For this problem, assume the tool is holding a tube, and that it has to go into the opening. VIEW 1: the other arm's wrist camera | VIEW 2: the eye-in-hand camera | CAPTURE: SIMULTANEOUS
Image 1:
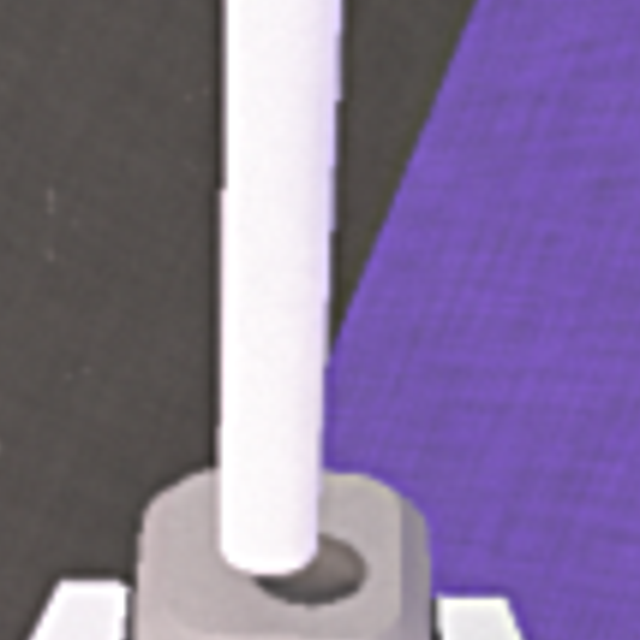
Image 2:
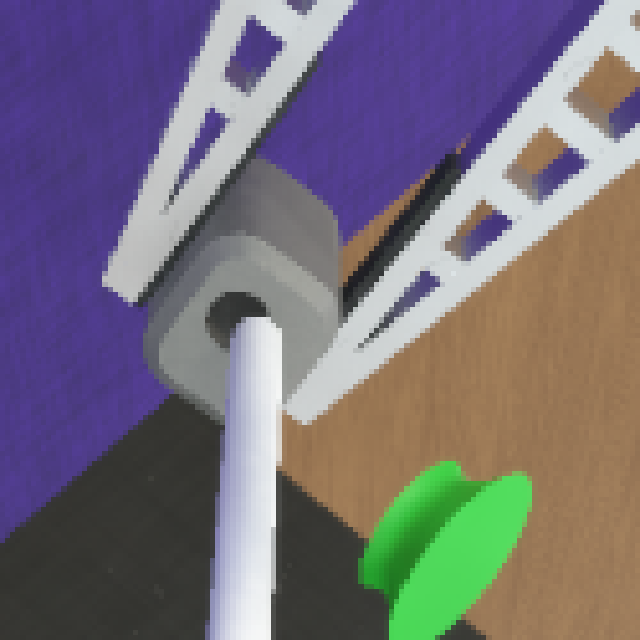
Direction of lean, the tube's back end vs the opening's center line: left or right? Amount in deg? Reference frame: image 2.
0 degrees
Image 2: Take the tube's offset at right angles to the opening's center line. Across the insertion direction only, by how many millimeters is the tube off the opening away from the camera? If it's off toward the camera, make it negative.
+1.2 mm
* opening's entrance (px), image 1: (309, 568)
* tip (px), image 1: (268, 543)
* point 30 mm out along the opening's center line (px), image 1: (326, 174)
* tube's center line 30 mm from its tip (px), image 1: (280, 140)
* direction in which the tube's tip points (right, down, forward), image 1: [-0.05, 0.73, 0.68]
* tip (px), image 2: (257, 341)
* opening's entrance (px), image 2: (238, 322)
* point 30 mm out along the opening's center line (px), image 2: (229, 435)
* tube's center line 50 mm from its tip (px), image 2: (244, 545)
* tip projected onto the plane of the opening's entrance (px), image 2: (257, 333)
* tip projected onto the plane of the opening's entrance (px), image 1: (268, 570)
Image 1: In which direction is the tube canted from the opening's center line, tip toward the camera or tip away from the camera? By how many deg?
0 degrees
